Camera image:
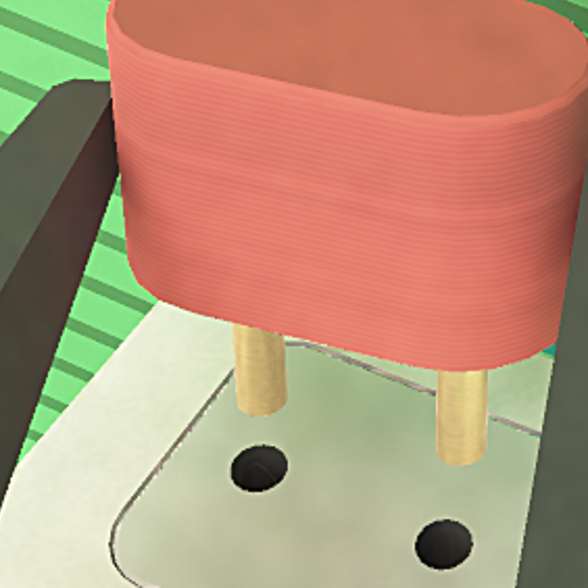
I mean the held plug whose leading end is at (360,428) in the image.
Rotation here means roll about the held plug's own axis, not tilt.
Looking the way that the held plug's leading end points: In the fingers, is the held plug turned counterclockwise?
no
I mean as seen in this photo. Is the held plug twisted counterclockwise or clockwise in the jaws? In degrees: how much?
clockwise, 13 degrees
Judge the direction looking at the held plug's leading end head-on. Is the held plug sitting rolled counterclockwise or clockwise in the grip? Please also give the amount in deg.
counterclockwise, 13 degrees
